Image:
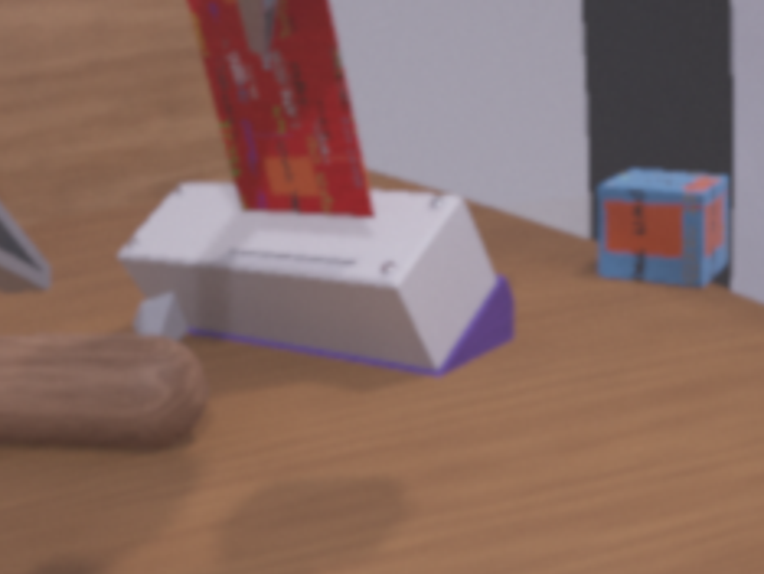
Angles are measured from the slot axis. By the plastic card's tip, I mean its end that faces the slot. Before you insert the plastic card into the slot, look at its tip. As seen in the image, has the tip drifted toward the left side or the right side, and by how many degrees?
The left side, 15 degrees
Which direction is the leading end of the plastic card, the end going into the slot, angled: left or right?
left
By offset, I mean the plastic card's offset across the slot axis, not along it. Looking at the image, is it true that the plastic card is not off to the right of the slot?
No
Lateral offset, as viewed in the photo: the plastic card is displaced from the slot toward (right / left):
Right
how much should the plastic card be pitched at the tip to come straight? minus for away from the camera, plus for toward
-12°
